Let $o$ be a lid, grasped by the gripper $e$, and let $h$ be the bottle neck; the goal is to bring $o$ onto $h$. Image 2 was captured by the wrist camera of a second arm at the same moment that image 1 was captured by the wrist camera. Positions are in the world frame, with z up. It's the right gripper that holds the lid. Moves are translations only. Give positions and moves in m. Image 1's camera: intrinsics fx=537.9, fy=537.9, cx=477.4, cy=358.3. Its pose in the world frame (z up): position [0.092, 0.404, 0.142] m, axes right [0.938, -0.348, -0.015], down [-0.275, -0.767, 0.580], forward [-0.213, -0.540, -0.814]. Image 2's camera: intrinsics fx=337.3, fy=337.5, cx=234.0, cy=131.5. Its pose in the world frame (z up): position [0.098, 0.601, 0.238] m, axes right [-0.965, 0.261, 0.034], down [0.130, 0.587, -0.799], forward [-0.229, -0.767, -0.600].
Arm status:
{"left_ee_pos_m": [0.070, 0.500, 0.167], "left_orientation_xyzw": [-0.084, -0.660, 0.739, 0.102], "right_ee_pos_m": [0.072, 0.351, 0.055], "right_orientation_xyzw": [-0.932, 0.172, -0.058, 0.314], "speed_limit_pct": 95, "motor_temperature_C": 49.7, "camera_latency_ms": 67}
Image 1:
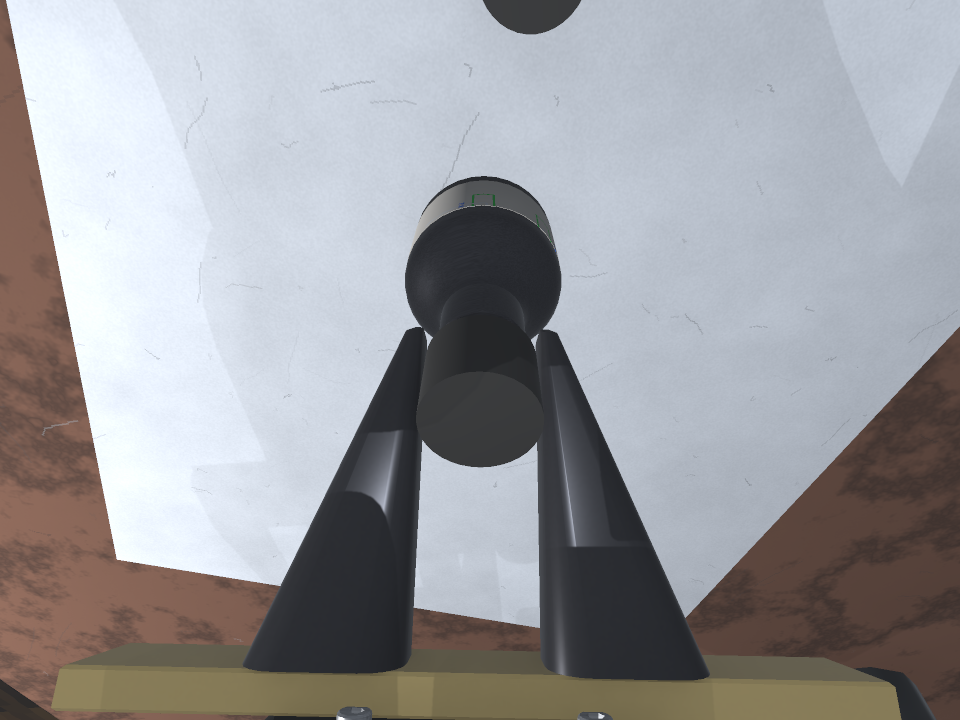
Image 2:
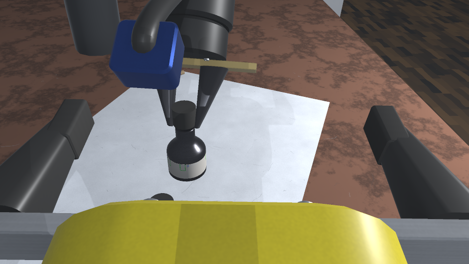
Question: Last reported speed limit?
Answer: 95%
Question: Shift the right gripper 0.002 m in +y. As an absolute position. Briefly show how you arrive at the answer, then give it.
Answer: Now at [0.072, 0.351, 0.055]
Move by [0.000, 0.002, 0.000]
x: 0.072 + 0.000 = 0.072
y: 0.351 + 0.002 = 0.353
z: 0.055 + 0.000 = 0.055
Final answer: [0.072, 0.353, 0.055]
